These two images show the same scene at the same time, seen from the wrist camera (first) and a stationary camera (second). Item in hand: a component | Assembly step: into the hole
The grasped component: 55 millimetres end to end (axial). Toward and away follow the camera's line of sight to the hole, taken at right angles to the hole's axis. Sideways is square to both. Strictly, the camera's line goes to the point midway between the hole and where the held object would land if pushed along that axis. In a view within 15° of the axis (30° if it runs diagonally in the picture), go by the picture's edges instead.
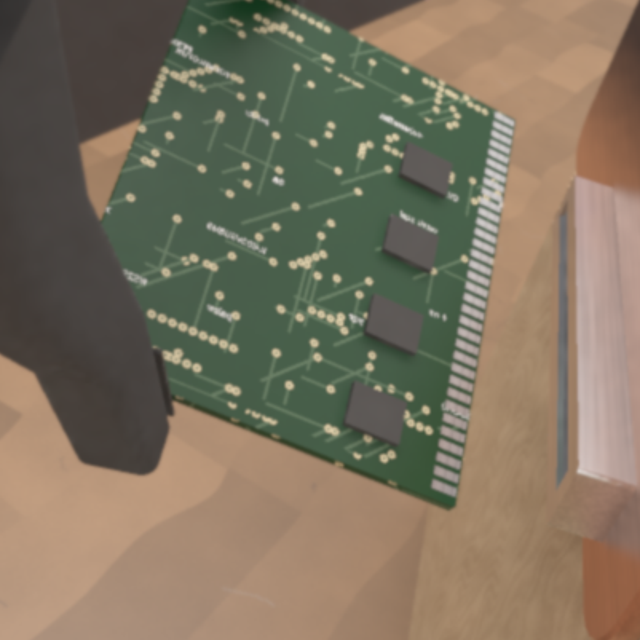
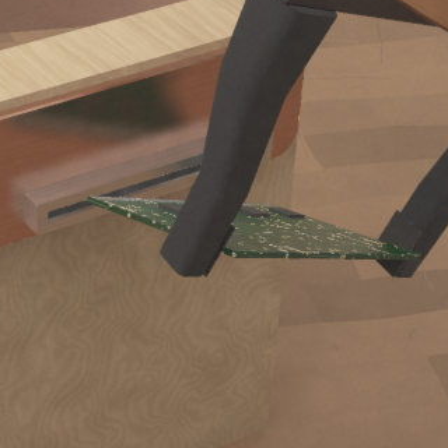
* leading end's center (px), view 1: (486, 295)
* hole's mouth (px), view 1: (562, 319)
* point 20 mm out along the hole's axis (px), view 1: (432, 276)
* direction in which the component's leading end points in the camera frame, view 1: [0.89, 0.37, 0.27]
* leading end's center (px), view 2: (182, 202)
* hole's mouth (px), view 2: (158, 182)
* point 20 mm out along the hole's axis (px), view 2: (199, 217)
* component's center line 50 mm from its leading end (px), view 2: (319, 251)
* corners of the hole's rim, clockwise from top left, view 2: (51, 212), (259, 146), (259, 153), (51, 219)
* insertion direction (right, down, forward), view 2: [-0.48, -0.47, 0.74]
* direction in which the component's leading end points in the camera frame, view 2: [-0.60, -0.22, 0.77]
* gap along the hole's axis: 11.7 mm
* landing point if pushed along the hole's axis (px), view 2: (158, 182)
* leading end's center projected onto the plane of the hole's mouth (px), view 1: (562, 320)
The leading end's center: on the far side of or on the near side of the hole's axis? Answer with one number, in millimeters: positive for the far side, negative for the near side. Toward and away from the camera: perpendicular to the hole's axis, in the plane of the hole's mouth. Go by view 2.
0.1
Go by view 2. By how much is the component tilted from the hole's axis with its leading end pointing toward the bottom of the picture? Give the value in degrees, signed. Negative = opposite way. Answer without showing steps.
15
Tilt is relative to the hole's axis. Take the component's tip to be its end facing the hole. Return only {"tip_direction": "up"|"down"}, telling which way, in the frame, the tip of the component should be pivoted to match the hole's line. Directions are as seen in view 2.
{"tip_direction": "up"}
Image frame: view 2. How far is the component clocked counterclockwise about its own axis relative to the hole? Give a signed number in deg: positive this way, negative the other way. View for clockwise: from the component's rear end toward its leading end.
-22
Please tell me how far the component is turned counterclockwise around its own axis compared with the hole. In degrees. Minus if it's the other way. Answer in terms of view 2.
-22
